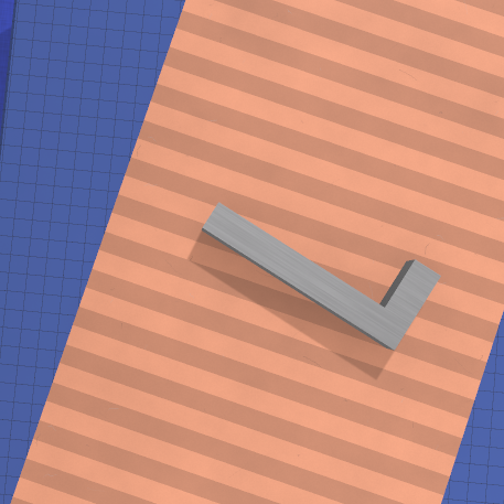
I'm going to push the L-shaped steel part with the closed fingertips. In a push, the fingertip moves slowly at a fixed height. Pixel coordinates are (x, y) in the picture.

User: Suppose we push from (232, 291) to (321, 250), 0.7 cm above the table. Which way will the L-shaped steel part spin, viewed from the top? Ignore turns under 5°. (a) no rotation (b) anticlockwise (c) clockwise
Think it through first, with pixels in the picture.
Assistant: In the picture, it goes mostly right.
The center of mass is at (325, 279).
The push's line passes above the center of mass.
Pushing right, above the center of mass, turns it clockwise.
Answer: c
